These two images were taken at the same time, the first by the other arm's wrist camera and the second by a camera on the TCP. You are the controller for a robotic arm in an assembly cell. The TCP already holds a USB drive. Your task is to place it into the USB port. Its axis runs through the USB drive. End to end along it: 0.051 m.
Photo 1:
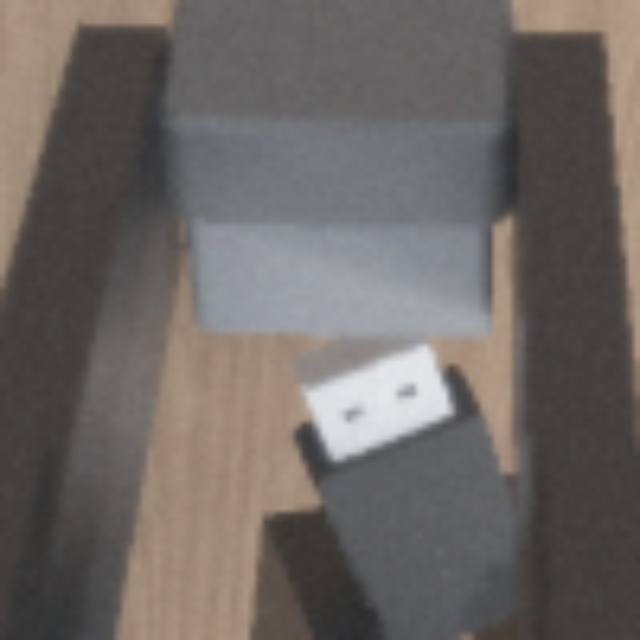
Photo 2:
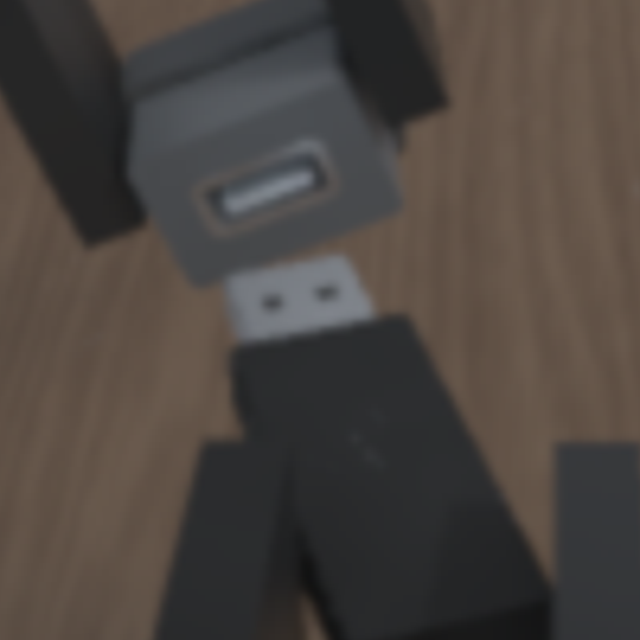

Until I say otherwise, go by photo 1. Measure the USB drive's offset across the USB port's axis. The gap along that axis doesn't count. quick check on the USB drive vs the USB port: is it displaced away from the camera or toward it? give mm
away from the camera, 2.8 mm

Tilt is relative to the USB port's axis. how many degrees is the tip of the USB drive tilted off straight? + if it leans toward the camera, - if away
+7°

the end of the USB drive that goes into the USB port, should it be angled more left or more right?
right

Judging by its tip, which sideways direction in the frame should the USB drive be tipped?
Right

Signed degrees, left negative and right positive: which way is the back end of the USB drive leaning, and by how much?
+11°
